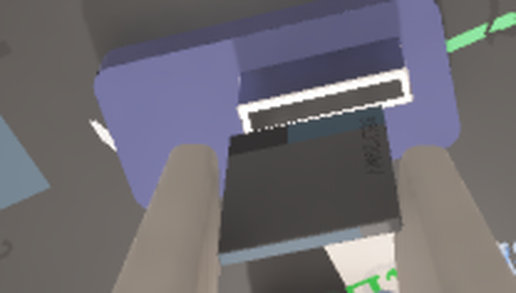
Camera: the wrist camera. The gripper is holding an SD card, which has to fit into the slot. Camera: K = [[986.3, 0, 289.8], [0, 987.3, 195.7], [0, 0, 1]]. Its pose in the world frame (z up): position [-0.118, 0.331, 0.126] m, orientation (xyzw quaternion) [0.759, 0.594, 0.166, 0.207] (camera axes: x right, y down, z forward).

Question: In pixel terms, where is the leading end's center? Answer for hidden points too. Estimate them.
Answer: (306, 125)

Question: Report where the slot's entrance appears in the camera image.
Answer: (325, 105)

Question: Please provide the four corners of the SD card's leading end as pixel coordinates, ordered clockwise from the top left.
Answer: (230, 135), (381, 103), (384, 115), (233, 147)

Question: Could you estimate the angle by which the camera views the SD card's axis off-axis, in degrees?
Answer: 27.7

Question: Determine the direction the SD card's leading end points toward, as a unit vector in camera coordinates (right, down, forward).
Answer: [0.00, -0.53, 0.85]

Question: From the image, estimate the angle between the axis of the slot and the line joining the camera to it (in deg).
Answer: 25.6

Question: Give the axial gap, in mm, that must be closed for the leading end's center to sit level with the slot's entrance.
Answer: 7.3 mm

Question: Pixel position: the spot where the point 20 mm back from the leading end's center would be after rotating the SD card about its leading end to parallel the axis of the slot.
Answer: (309, 191)

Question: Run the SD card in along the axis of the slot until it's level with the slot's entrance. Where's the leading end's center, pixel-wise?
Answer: (305, 105)

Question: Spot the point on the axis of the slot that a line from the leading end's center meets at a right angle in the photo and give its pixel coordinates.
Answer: (326, 125)

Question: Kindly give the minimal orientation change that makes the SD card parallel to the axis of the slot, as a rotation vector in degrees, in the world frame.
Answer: [-1, -1, 0]

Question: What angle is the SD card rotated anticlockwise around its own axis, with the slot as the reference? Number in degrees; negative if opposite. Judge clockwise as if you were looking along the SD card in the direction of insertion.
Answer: -0.3

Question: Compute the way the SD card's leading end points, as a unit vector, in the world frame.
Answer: [-0.02, 0.01, -1.00]

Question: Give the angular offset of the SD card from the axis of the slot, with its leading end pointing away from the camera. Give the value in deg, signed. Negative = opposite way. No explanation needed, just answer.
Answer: -1.0

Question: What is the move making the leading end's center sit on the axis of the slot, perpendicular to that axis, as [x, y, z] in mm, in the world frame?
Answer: [0.7, 3.0, 0.0]

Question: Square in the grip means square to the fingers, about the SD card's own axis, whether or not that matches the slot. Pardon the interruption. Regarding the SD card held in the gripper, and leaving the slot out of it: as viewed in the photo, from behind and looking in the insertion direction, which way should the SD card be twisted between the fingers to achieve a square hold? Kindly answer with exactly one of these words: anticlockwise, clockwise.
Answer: clockwise

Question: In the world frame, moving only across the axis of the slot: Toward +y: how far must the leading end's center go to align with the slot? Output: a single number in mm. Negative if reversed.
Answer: 3.0
